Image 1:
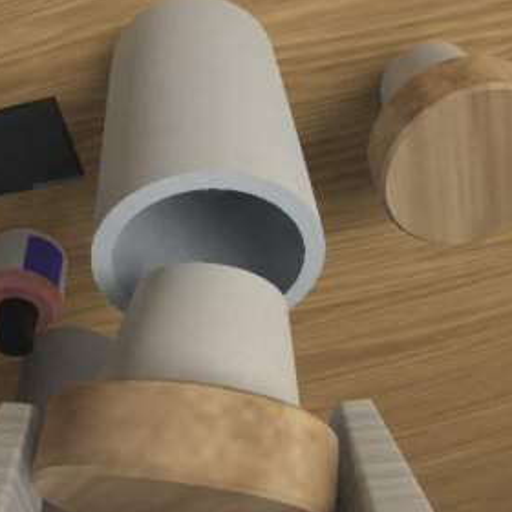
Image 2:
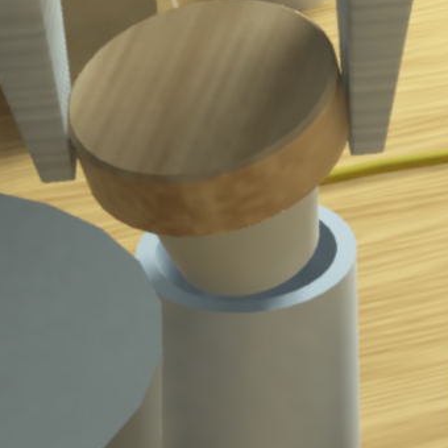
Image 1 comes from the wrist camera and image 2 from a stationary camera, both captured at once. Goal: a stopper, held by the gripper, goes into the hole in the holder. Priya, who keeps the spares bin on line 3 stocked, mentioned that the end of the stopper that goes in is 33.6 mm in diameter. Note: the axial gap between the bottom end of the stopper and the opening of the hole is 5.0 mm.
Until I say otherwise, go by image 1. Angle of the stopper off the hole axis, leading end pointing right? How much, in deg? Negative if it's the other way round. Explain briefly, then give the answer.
Leading end at (210, 303)
30 mm back along its center line: (187, 465)
If it were straight, that would be at (220, 452)
The difference has a component of 35.3 px left
At about 6.54 px/mm, that's 35.3 / 6.54 = 5.4 mm
Its back end leans asin(5.4 / 30) = 10° that way, so its leading end points right
Final answer: 10
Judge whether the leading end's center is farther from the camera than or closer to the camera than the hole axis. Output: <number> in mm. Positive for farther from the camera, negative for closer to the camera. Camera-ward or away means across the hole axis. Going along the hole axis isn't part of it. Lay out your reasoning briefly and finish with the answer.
Image 1: leading end at (210, 303), hole at (208, 263)
Image 2: leading end at (246, 242), hole at (245, 249)
Let g be the gap along the axis, d the offset away from image 1's camera, and s the offset to the right in image 1
s ≈ -0.2 mm
In image 1 it looks 7.3 mm out along the axis: 0.72 g + 0.69 d = 7.3
In image 2 it looks 1.4 mm out along the axis: 0.84 g - 0.54 d + 0.04 s = 1.4
Solving: g = 5.1 mm, d = 5.3 mm
Final answer: 5.3
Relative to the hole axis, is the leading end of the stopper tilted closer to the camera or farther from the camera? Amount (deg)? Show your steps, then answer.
If it were straight, the stopper would be seen about 49° from end-on
It's seen about 61° from end-on
Its back end leans 61 - 49 = 12° farther from the camera, so its leading end points closer to the camera
Final answer: closer, 12°
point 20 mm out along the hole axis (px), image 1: (215, 353)
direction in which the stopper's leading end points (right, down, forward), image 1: [0.15, -0.74, 0.66]
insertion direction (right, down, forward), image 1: [-0.01, -0.59, 0.81]
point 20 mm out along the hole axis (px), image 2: (239, 157)
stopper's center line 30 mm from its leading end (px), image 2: (210, 120)
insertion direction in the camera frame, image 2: [0.04, 0.84, 0.55]
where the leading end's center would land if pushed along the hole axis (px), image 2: (248, 264)
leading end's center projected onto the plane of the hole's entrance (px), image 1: (209, 283)
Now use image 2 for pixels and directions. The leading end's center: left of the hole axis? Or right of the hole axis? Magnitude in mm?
right, 0.3 mm
